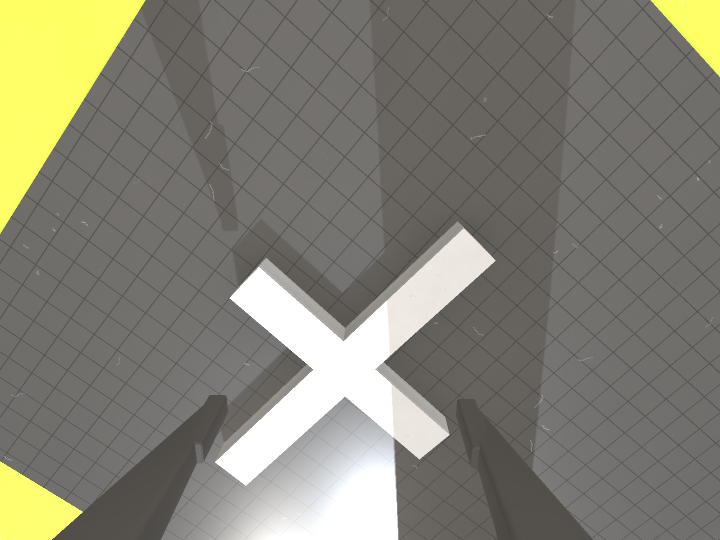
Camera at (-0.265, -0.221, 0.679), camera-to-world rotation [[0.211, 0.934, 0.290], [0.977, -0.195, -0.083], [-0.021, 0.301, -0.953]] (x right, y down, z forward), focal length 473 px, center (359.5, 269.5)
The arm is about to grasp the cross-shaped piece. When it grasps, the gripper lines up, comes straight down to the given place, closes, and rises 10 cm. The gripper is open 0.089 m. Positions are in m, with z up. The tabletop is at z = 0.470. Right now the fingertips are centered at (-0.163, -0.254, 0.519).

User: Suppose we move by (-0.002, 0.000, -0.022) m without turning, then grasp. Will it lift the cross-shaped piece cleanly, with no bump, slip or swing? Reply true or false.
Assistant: false

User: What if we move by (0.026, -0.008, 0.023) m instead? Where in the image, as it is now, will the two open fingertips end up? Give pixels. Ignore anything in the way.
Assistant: (208, 503) and (455, 508)

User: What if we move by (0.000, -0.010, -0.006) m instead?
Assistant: (208, 400) and (429, 403)

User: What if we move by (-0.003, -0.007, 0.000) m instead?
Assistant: (209, 400) and (438, 404)

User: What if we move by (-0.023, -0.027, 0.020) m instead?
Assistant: (114, 394) and (376, 398)

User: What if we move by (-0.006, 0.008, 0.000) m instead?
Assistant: (241, 386) and (473, 390)

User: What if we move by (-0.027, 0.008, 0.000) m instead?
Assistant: (226, 339) and (466, 342)
